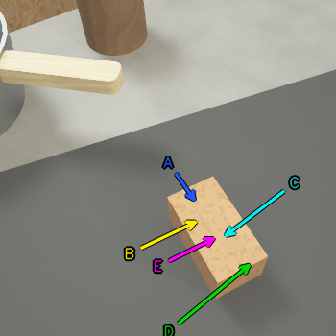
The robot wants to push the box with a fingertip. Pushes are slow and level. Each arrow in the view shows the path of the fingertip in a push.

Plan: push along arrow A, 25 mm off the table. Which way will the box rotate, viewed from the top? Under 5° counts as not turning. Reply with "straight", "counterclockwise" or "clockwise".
straight
